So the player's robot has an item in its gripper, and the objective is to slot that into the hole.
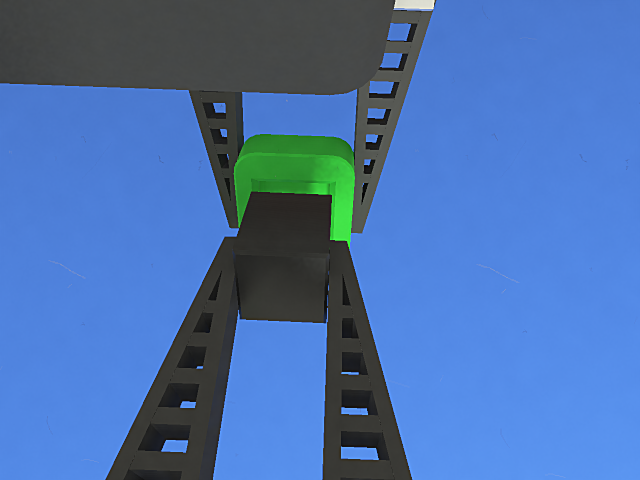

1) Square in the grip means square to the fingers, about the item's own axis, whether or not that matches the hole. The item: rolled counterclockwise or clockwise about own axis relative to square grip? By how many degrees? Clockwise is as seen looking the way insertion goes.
0.0°

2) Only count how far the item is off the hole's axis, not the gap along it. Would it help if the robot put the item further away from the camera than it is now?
Yes
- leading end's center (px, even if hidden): [292, 225]
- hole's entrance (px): [293, 215]
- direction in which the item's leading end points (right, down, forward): [0.04, -0.58, 0.81]
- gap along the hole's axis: 21.1 mm
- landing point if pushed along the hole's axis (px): [297, 191]
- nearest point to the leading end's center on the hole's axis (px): [288, 251]
